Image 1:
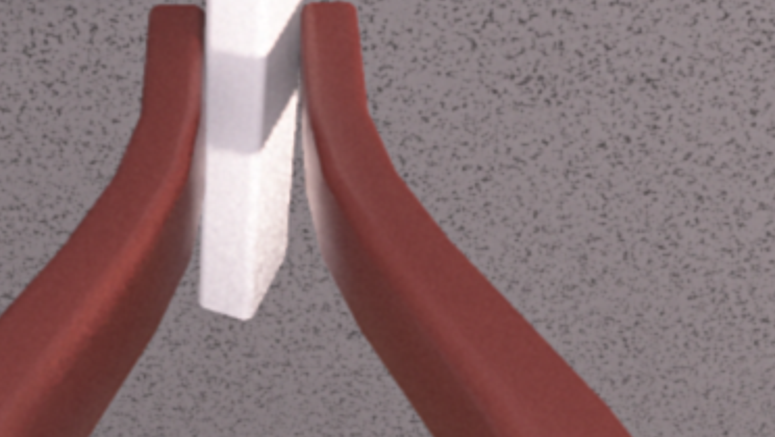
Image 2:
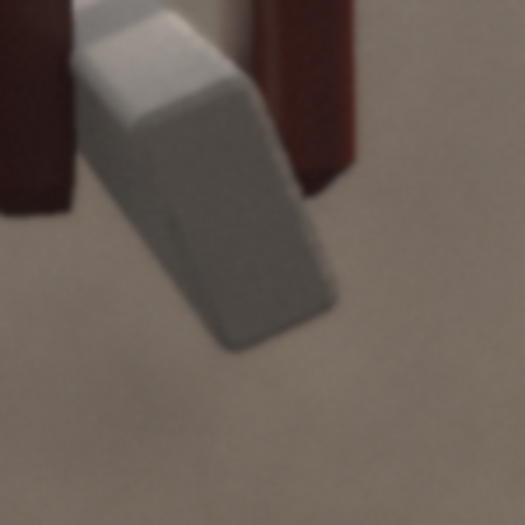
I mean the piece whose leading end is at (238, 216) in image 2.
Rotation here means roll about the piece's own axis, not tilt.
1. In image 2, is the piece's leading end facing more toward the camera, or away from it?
toward
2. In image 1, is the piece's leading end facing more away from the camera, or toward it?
away
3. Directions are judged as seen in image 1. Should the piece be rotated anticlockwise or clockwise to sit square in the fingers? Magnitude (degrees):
anticlockwise, 21°
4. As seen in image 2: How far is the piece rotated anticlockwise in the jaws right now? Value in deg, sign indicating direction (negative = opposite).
21
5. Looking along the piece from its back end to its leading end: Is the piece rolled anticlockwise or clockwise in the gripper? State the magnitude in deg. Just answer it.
clockwise, 21°
